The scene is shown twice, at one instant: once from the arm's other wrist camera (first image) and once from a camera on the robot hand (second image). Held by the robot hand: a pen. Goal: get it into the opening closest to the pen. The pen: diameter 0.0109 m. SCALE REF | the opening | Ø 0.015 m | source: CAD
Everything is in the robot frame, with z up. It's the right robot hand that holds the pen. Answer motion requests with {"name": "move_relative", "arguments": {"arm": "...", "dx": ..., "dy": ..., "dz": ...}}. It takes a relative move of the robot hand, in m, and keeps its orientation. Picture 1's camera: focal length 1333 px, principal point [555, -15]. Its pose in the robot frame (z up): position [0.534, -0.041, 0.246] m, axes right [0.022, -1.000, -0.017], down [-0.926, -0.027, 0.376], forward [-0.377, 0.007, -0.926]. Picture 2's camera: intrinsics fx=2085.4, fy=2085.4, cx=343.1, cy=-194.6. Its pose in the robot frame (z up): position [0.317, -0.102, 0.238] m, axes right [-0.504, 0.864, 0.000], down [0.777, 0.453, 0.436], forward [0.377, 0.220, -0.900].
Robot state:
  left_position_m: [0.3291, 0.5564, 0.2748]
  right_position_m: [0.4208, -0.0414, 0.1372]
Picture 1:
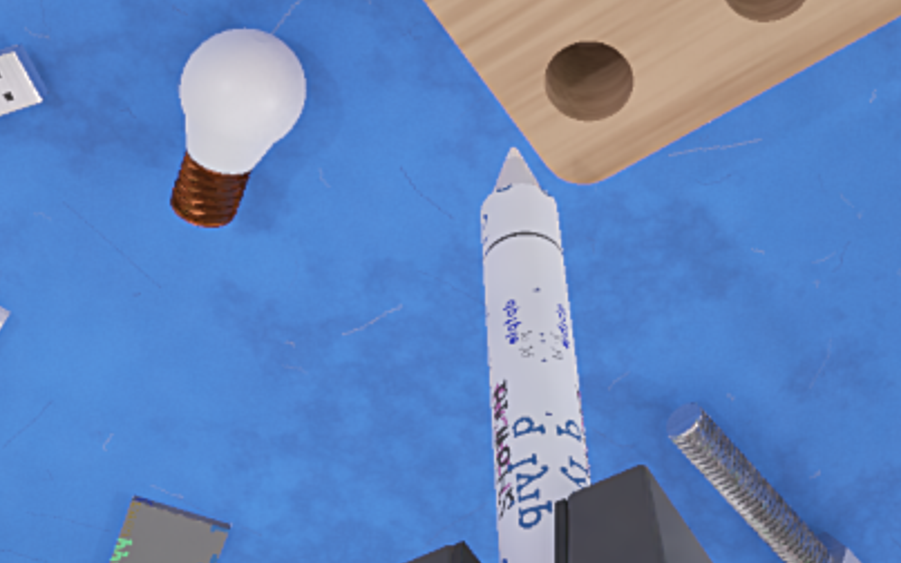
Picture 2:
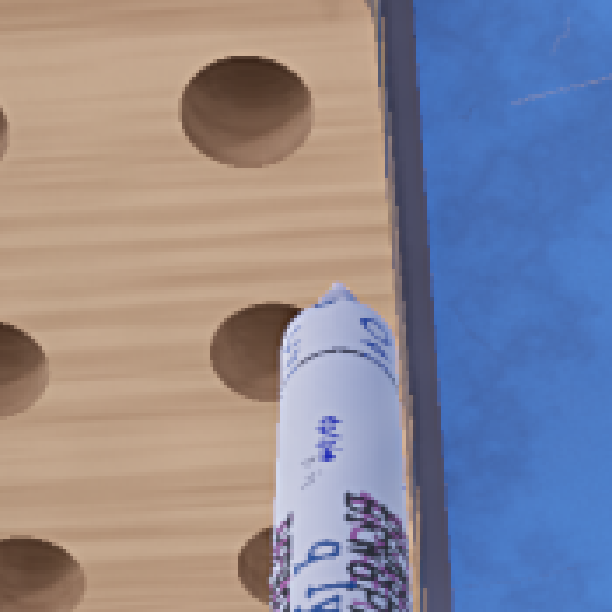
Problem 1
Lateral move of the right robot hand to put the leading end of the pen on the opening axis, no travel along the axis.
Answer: {"name": "move_relative", "arguments": {"arm": "right", "dx": 0.0004, "dy": -0.0115, "dz": 0.0000}}

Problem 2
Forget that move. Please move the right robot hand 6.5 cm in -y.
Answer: {"name": "move_relative", "arguments": {"arm": "right", "dx": 0.0000, "dy": -0.0650, "dz": 0.0000}}
